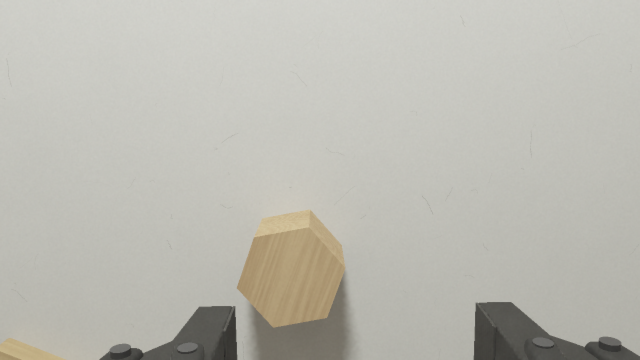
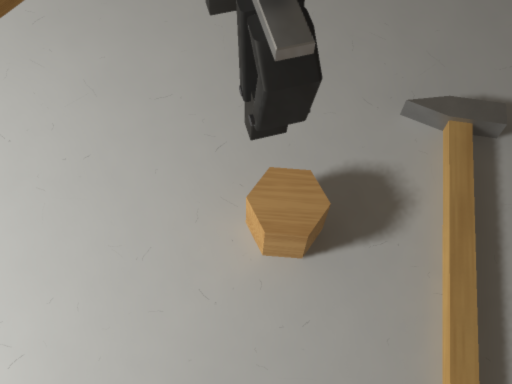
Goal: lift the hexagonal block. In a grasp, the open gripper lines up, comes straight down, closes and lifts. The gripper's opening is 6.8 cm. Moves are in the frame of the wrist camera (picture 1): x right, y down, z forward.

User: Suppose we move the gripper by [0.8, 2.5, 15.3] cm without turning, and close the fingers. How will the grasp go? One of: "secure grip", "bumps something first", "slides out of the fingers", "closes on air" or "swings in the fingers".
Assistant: bumps something first

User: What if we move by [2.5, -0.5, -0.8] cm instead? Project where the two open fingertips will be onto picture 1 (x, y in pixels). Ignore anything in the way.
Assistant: [324, 324] and [575, 320]

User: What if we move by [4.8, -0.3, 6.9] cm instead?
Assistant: [378, 279] and [542, 276]

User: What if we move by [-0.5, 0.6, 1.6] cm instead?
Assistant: [228, 338] and [443, 334]

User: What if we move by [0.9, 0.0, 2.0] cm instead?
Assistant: [275, 317] and [486, 314]

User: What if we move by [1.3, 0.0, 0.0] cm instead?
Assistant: [281, 335] and [519, 331]

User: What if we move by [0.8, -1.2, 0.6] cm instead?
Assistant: [266, 290] and [495, 287]

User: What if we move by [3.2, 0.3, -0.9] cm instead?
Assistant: [349, 357] and [602, 354]
